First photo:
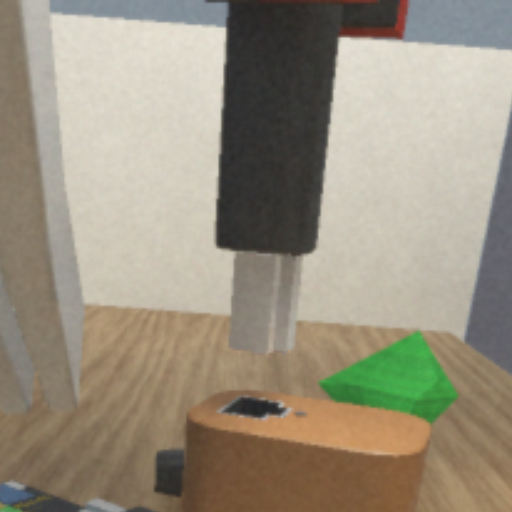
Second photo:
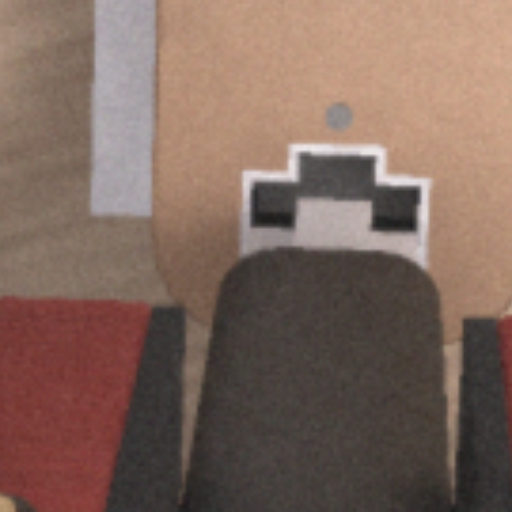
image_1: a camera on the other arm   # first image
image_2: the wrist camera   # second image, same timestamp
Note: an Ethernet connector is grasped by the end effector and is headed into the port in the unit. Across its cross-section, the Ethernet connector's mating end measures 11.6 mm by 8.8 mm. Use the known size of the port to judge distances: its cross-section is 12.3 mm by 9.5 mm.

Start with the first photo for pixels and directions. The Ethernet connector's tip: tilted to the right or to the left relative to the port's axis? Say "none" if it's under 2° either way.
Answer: none

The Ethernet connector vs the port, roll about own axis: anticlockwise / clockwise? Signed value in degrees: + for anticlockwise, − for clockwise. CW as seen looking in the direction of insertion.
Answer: 0.0
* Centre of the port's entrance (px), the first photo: (251, 407)
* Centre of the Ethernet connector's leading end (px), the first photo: (257, 347)
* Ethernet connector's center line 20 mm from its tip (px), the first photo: (268, 215)
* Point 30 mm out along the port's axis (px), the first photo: (269, 215)
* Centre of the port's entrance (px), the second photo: (334, 230)
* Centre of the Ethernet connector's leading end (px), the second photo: (331, 274)
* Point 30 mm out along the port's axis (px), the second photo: (325, 380)
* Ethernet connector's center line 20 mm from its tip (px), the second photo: (325, 383)
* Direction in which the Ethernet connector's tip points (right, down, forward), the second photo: [-0.02, -0.23, 0.97]
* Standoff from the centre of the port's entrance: 10.0 mm
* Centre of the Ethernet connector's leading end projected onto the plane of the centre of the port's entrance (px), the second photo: (334, 229)
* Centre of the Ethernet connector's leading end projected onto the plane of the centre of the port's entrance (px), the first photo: (252, 407)

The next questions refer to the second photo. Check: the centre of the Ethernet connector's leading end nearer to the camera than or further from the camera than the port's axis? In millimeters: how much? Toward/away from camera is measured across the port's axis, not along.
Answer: 0.1 mm nearer

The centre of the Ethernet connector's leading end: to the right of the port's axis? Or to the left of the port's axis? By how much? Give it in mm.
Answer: 0.0 mm
